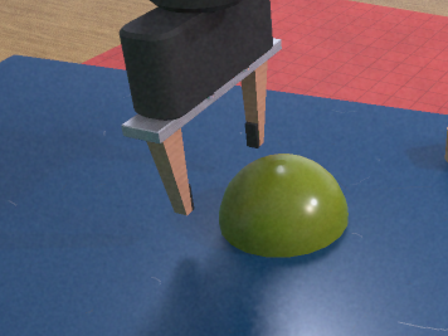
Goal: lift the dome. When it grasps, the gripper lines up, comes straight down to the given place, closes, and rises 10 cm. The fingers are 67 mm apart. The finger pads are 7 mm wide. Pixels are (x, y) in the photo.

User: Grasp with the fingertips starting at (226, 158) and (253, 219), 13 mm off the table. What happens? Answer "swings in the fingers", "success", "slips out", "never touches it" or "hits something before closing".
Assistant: hits something before closing
